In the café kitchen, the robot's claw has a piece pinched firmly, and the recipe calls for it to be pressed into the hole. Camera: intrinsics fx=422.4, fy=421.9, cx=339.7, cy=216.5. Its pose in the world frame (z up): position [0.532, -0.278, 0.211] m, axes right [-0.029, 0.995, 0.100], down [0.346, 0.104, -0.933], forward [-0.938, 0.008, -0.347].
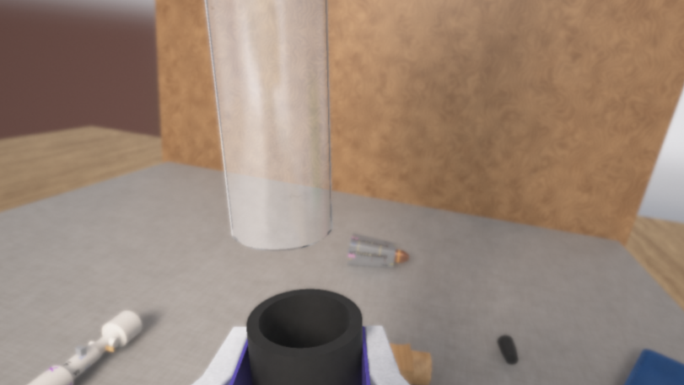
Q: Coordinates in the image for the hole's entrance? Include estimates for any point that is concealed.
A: (304, 318)
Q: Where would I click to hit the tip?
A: (282, 231)
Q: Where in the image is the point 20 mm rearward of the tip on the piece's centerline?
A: (277, 143)
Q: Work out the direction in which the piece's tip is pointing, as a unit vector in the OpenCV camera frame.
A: [0.01, 0.93, 0.36]
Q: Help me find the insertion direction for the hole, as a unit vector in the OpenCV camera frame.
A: [0.01, 0.93, 0.36]
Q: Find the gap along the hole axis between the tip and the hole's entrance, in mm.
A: 25
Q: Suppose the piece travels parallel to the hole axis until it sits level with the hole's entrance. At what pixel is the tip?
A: (289, 325)
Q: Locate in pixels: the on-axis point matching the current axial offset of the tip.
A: (300, 226)
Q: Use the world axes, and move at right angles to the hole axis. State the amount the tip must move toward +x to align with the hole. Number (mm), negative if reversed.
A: -3
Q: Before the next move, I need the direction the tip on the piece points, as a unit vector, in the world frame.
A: [-0.02, 0.11, -0.99]
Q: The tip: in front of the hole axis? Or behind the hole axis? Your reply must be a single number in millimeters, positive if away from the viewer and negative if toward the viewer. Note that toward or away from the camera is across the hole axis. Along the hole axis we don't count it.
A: -2
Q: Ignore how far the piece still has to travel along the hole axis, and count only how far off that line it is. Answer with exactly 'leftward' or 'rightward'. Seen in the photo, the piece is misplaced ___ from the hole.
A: leftward
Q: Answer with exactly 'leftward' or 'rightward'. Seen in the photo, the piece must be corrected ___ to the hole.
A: rightward
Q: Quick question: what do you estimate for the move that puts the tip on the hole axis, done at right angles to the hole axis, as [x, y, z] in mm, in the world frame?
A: [-3.1, 3.5, 0.4]
